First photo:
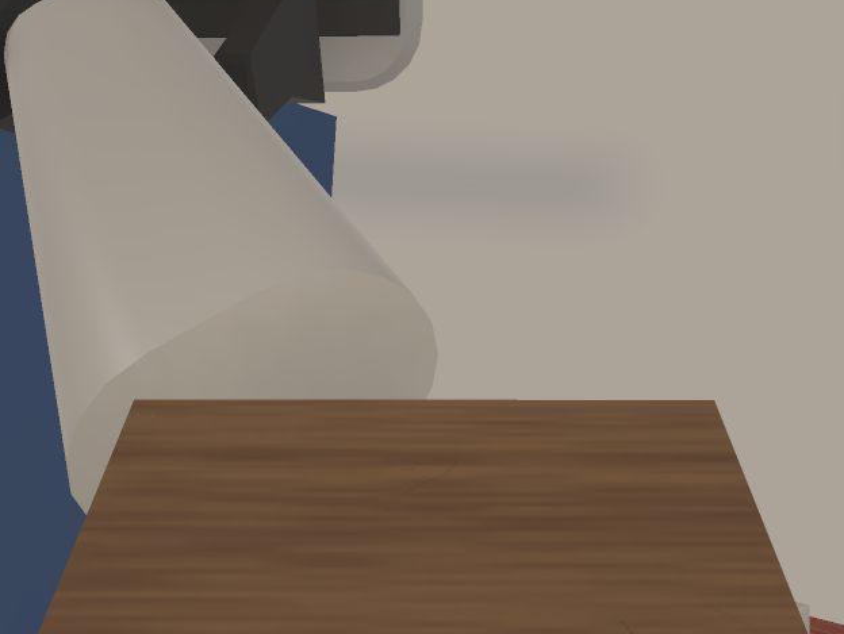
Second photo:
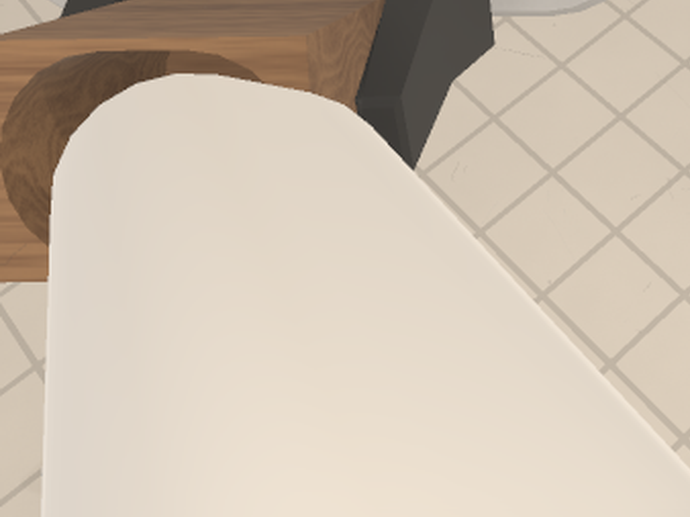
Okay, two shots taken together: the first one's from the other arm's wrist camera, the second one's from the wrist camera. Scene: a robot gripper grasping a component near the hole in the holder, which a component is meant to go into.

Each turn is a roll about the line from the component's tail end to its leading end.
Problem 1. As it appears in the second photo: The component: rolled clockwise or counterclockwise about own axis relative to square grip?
Clockwise

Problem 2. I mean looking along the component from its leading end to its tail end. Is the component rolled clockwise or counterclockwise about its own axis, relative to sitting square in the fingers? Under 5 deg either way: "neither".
Counterclockwise

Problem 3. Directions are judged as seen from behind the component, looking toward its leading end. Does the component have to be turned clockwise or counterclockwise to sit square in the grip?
Counterclockwise
